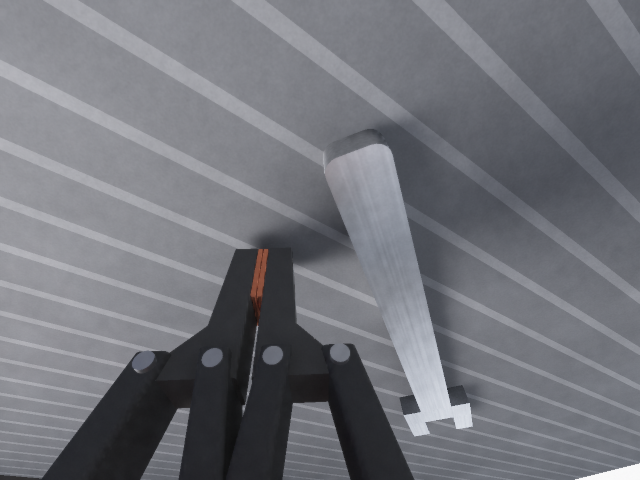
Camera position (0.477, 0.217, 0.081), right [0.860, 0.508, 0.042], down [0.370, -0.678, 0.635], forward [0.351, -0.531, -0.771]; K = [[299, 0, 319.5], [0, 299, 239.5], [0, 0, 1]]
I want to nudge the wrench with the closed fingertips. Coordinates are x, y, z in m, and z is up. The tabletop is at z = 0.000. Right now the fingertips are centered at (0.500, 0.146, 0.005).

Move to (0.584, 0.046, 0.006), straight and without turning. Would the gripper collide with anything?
No.
